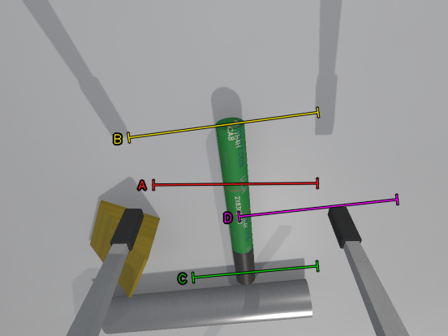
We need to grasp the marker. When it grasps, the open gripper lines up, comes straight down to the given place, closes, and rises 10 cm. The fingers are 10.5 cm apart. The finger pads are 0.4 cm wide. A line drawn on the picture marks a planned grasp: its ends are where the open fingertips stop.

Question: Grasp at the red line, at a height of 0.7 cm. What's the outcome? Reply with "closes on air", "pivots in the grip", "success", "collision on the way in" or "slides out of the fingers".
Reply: success
